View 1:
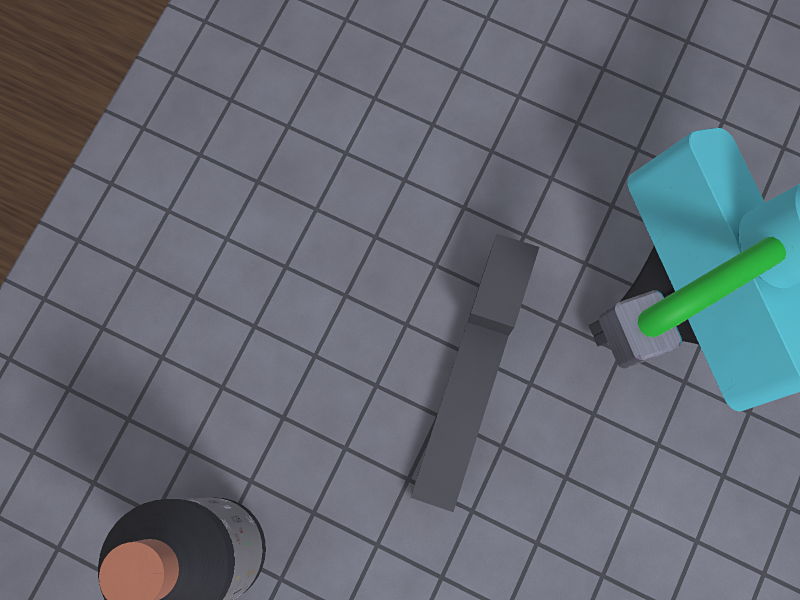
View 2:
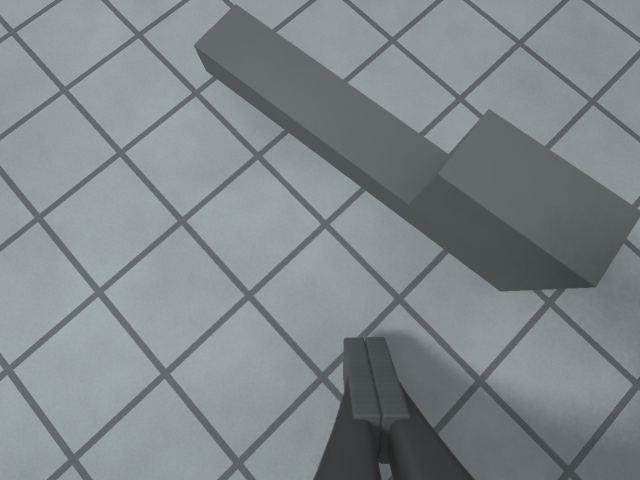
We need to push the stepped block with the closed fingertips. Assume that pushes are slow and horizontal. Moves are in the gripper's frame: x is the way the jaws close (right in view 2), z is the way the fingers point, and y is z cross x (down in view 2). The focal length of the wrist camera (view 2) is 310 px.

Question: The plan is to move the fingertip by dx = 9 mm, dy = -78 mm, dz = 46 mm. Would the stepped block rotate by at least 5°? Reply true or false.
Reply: true
